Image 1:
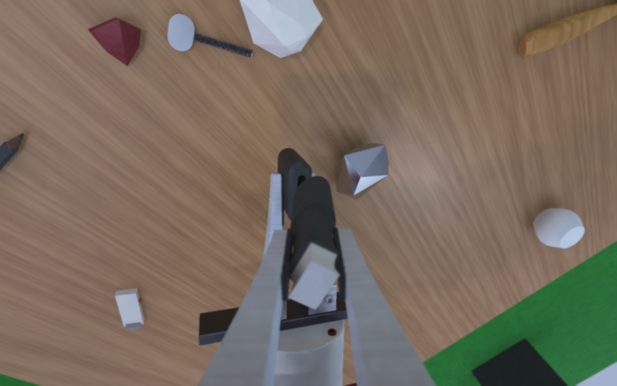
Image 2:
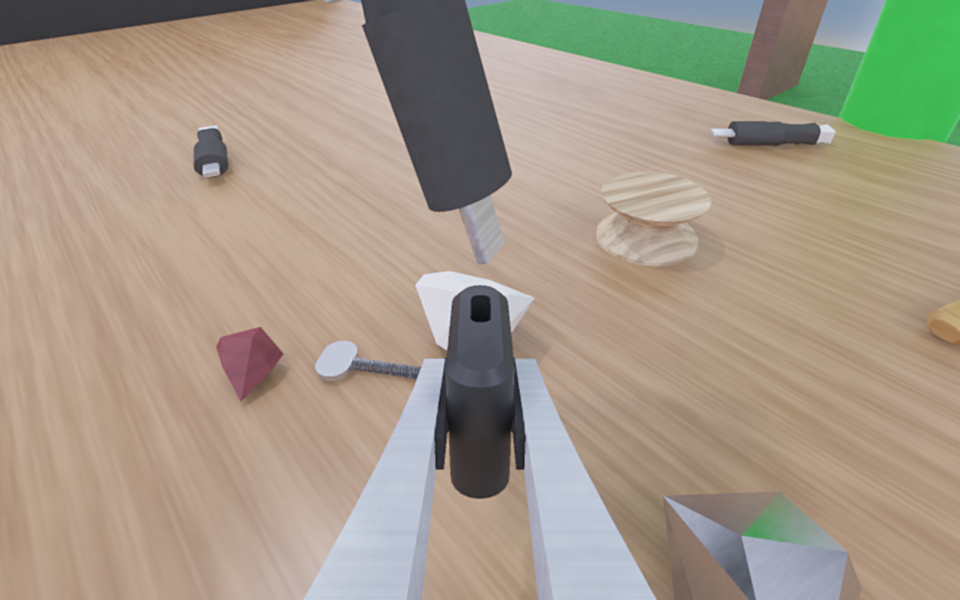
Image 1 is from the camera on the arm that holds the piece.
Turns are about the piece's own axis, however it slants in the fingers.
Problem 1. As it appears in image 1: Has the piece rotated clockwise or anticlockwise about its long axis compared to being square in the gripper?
Clockwise
